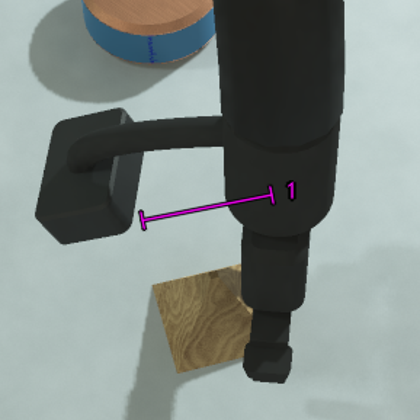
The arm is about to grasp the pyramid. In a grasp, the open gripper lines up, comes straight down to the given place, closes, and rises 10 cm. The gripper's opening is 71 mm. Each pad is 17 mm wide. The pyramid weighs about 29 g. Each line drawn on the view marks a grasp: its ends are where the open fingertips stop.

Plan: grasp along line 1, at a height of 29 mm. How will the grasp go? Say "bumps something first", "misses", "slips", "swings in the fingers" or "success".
misses
